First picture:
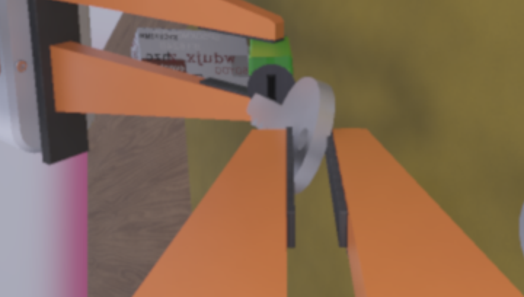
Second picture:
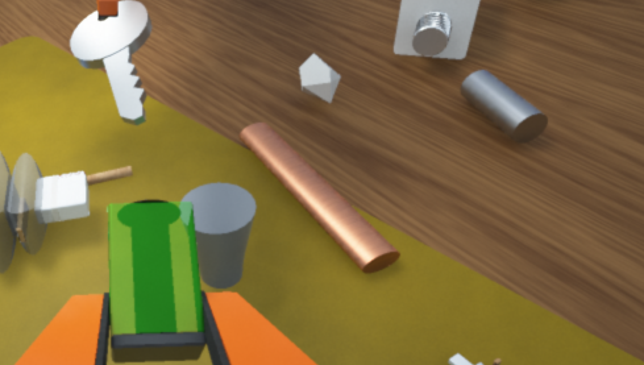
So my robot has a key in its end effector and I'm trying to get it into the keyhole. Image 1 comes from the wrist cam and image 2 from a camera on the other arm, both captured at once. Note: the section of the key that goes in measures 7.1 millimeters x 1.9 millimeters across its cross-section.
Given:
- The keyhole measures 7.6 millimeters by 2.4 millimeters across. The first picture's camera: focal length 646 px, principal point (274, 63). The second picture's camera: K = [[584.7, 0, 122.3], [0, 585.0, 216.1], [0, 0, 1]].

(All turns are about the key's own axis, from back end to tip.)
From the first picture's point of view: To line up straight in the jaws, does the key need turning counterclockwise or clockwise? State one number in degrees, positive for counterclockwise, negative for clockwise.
21
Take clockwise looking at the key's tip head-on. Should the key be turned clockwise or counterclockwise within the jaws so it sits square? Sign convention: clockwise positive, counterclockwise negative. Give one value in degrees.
21
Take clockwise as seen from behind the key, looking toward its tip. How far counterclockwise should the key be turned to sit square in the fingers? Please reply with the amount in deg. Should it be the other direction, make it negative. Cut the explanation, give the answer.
21
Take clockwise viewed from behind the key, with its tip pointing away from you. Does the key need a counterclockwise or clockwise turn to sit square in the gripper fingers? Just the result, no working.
counterclockwise
